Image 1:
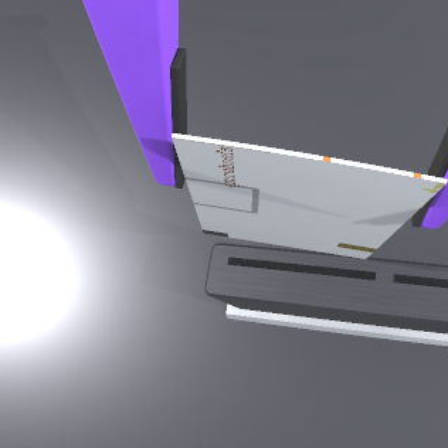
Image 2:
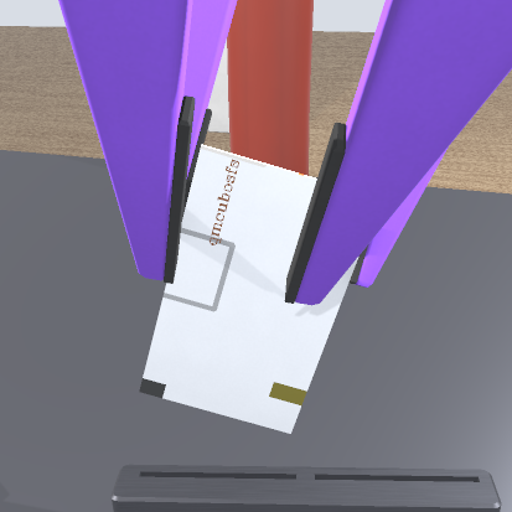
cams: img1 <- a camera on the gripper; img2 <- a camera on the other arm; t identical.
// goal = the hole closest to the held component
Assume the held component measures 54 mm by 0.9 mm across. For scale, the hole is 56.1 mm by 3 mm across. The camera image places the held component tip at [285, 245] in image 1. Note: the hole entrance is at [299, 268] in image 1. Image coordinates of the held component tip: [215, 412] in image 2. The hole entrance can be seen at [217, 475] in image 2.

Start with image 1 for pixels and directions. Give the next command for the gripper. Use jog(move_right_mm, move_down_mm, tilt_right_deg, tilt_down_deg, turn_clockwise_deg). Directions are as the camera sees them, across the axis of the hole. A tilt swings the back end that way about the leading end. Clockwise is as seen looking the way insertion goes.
jog(-0.8, 2.9, -18, -3, 0)
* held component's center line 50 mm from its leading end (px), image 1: [296, 205]
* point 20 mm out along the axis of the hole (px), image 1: [286, 256]
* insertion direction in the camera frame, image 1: [0.24, 0.19, 0.95]
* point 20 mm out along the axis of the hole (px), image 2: [214, 428]
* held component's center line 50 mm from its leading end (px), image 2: [256, 282]
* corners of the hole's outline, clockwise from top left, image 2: [140, 471], [296, 474], [296, 479], [138, 476]
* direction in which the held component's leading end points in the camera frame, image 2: [-0.26, 0.83, 0.49]
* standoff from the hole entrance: 24.4 mm
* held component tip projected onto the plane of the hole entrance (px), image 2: [219, 470]
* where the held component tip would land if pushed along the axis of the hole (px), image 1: [301, 260]
